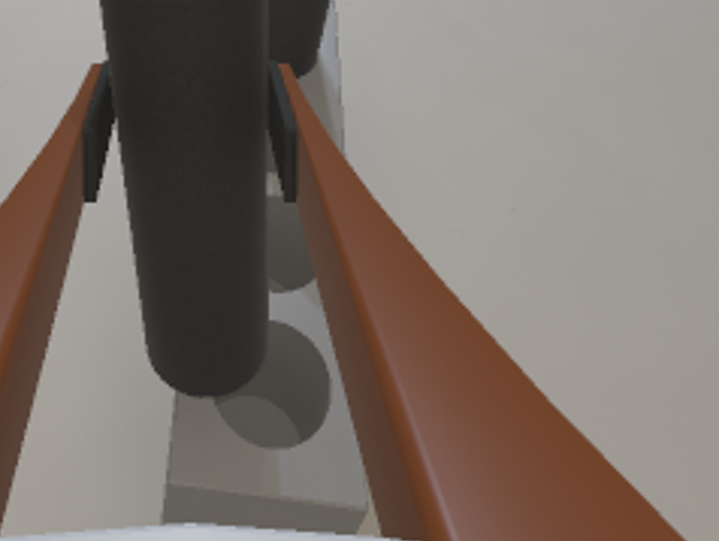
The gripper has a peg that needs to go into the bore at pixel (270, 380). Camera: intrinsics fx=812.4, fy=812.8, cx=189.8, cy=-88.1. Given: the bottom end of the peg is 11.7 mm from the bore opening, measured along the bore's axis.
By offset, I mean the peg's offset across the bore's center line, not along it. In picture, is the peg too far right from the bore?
No
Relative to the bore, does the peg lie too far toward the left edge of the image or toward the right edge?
It lies too far toward the left edge.
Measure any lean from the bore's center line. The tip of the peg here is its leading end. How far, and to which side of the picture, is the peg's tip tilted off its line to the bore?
8° to the right
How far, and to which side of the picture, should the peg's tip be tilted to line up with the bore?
8° to the left
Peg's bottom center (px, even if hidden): (207, 340)
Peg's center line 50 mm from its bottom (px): (197, 201)
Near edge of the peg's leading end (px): (193, 392)
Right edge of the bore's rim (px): (330, 399)
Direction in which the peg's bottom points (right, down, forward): [0.05, 0.86, 0.51]
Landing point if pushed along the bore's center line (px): (203, 362)
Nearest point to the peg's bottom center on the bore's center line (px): (276, 358)
